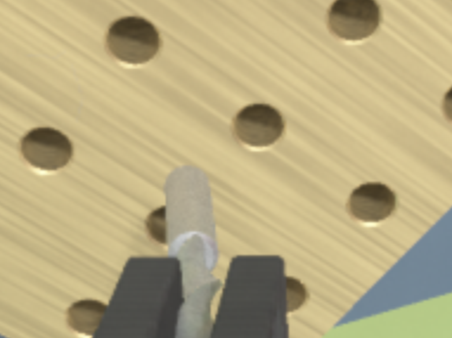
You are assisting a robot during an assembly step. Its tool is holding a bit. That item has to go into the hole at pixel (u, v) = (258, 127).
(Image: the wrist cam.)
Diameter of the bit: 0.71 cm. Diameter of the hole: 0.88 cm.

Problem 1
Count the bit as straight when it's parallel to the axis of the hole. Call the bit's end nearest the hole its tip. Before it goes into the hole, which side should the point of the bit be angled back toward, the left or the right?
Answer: It should be angled back toward the right.
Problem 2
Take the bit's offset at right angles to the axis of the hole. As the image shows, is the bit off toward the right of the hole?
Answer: No
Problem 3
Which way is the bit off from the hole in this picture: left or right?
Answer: left
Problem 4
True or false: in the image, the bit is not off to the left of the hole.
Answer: False
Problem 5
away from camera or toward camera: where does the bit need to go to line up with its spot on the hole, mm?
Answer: away from camera, 3.8 mm
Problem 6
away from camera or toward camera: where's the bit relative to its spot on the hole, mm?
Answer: toward camera, 3.8 mm
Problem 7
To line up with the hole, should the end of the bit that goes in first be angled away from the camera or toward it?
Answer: toward
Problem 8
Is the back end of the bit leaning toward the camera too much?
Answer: Yes
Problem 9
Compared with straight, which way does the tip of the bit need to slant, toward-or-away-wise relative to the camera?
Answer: Toward the camera
